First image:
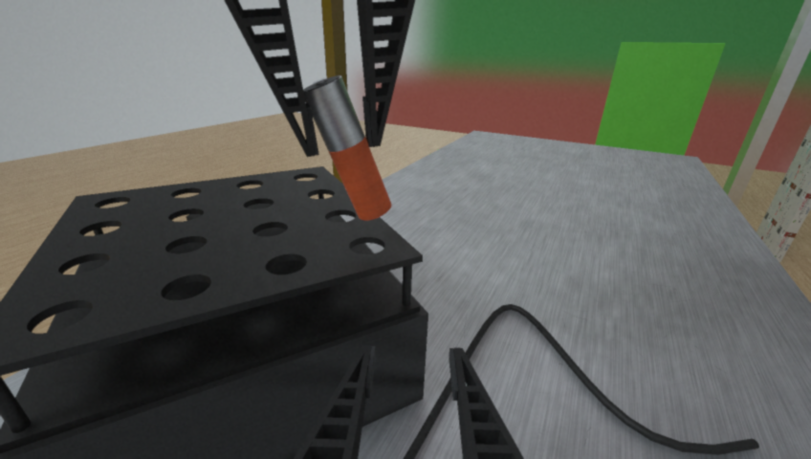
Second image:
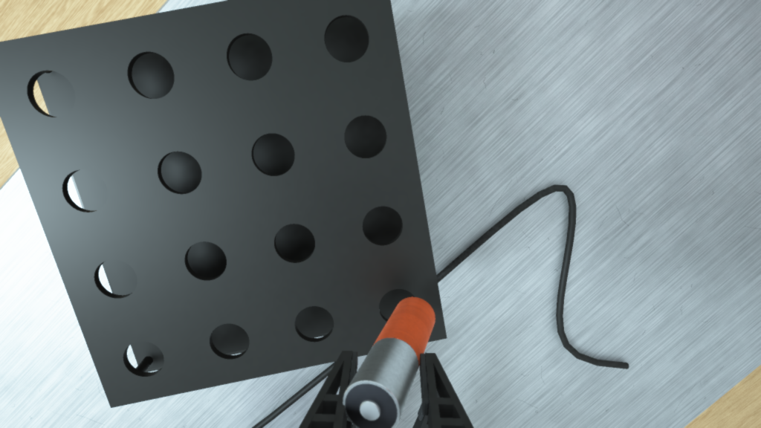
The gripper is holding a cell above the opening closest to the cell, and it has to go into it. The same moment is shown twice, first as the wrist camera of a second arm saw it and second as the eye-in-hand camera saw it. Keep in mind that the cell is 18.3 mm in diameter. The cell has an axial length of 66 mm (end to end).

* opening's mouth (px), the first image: (367, 245)
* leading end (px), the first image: (375, 210)
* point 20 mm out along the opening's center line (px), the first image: (366, 210)
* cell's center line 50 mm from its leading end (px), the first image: (335, 117)
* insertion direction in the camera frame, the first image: [-0.02, 0.90, 0.45]
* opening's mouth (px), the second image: (398, 307)
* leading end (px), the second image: (414, 316)
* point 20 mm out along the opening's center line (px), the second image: (403, 326)
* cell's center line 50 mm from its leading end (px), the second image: (384, 380)
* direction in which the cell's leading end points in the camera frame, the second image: [0.28, -0.21, 0.94]
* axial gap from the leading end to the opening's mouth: 17.6 mm
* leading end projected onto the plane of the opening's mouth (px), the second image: (409, 299)
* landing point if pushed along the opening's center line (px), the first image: (375, 240)

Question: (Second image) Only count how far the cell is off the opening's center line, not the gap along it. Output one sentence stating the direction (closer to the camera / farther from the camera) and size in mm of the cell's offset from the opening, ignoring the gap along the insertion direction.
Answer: The cell is 2.0 mm closer to the camera.

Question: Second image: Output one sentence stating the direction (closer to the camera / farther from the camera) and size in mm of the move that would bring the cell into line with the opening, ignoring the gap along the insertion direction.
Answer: Move it 2.0 mm farther from the camera.

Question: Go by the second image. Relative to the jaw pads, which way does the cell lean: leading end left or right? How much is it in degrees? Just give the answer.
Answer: right, 15°

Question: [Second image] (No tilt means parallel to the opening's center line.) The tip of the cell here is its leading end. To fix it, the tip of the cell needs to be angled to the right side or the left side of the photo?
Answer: It needs to be angled to the left side.

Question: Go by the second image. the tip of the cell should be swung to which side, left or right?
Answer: left
